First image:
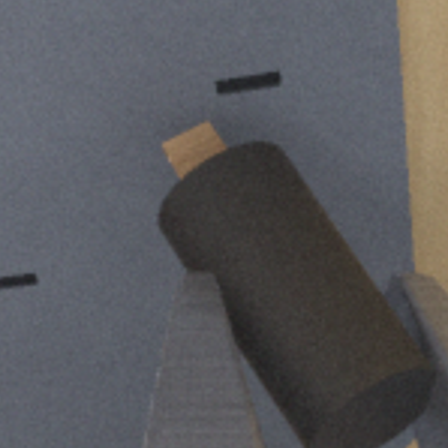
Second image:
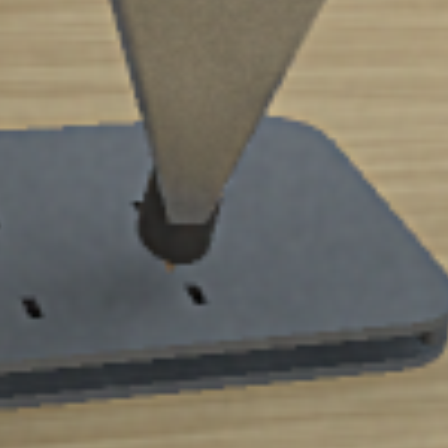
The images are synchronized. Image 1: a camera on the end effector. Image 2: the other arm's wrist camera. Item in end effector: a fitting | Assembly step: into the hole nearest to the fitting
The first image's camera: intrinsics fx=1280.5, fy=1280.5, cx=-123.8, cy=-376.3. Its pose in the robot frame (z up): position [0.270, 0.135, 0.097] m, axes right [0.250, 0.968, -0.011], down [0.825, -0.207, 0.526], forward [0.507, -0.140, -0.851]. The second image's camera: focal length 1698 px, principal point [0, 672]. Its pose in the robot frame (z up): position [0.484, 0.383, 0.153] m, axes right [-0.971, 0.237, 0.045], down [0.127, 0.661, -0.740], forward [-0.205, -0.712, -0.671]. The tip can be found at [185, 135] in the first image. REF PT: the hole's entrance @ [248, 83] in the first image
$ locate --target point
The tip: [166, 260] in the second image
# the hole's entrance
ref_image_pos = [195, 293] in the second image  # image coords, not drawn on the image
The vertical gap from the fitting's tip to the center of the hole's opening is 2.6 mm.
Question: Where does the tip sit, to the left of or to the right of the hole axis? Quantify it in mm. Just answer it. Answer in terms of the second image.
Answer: 5.7 mm left
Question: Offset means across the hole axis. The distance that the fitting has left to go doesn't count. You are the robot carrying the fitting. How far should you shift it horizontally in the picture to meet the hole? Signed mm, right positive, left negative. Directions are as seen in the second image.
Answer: +5.7 mm
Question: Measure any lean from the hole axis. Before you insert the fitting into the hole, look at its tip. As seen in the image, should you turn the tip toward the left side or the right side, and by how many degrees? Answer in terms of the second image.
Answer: The right side, 6 degrees
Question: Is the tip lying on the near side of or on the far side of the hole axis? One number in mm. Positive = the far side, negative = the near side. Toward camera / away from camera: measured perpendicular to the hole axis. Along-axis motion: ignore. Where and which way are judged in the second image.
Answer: 5.6
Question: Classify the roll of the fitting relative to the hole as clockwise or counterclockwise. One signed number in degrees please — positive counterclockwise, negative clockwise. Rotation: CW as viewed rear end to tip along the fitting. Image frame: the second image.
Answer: 1
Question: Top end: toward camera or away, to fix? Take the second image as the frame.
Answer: away
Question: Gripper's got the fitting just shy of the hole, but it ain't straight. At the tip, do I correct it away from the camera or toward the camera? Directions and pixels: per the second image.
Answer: Toward
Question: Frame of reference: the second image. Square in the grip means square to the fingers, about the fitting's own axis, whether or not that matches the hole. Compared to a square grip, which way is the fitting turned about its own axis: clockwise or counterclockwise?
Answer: counterclockwise
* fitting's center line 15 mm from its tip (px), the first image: [270, 262]
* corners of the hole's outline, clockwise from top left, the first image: [216, 81], [278, 72], [280, 85], [219, 94]
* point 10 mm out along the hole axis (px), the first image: [273, 170]
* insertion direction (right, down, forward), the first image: [0.01, -0.53, 0.85]
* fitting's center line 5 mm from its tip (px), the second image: [171, 239]
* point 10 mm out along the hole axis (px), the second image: [203, 240]
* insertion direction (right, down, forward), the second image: [-0.05, 0.74, 0.67]
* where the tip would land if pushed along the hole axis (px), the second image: [164, 273]
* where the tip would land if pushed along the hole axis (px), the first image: [180, 113]
